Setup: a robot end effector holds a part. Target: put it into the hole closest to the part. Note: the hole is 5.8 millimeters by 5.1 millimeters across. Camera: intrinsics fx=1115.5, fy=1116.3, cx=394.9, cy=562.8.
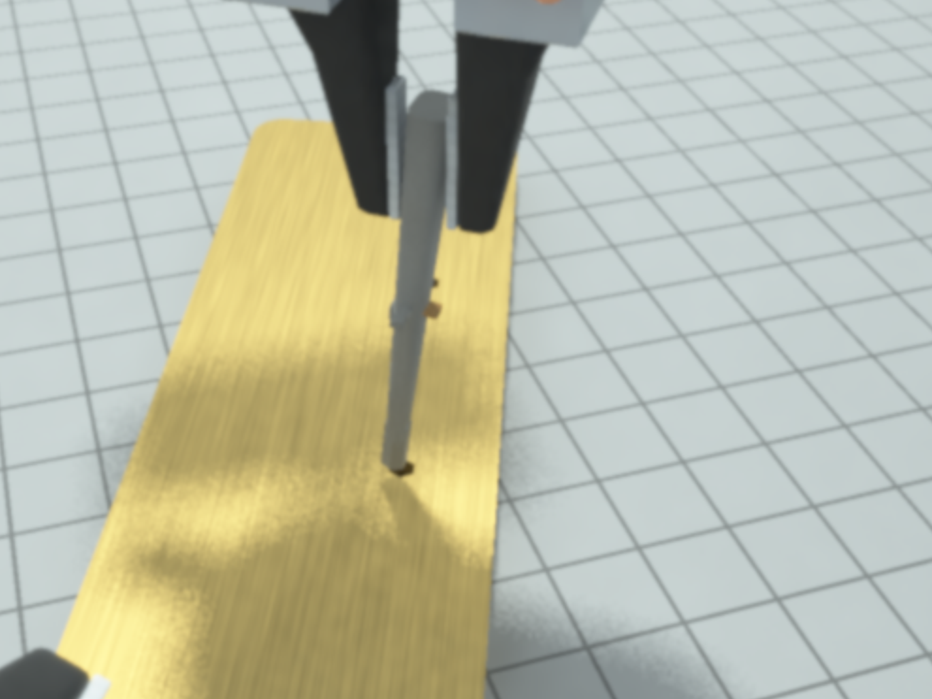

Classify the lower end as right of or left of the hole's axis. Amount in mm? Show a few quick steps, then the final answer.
Lower end at (393, 462), hole at (402, 467)
Gap along the axis ≈ 4.9 mm
Pushed straight in, it lands at (393, 479)
Its miss has a component of 8.4 px left
Scale that way ≈ 4.72 px/mm
Offset = 8.4 / 4.72 = 1.8 mm
So: left, 1.8 mm
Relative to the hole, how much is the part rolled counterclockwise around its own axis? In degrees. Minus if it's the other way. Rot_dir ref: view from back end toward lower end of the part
-14
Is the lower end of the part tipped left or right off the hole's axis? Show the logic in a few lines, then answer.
Lower end at (393, 462)
50 mm back along its center line: (418, 250)
If it were straight, that would be at (395, 252)
The difference has a component of 23.3 px right
At about 5.74 px/mm, that's 23.3 / 5.74 = 4.1 mm
Its back end leans asin(4.1 / 50) = 5° that way, so its lower end points left
So: left
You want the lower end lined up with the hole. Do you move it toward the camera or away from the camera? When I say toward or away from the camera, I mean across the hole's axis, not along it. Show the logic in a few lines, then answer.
Lower end at (393, 462), hole at (402, 467)
Gap along the axis ≈ 4.9 mm
Pushed straight in, it lands at (393, 479)
Its miss has a component of 11.4 px toward the camera
Scale that way ≈ 3.3 px/mm
Offset = 11.4 / 3.3 = 3.5 mm
So: away
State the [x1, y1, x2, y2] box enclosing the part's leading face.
[381, 454, 406, 470]
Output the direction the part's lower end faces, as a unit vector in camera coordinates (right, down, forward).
[-0.09, 0.67, 0.73]
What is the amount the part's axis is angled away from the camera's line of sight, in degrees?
48 degrees
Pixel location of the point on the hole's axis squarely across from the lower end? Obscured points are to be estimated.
(402, 450)
